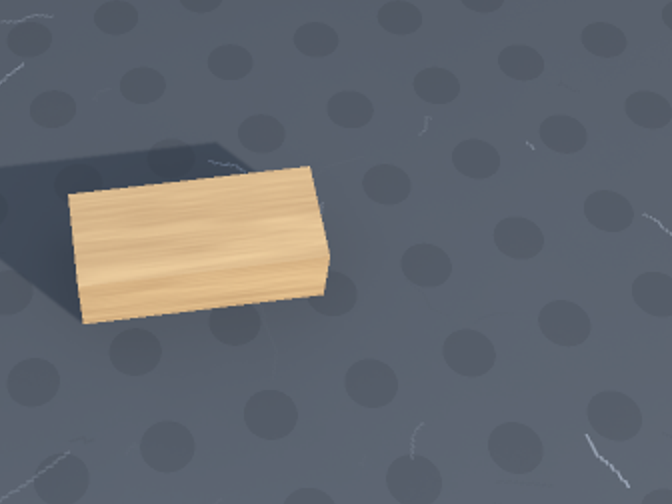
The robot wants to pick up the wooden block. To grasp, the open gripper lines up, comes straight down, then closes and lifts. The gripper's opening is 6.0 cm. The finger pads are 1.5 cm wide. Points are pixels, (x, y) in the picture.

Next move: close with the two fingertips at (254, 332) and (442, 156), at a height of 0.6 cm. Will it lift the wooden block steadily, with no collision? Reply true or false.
false
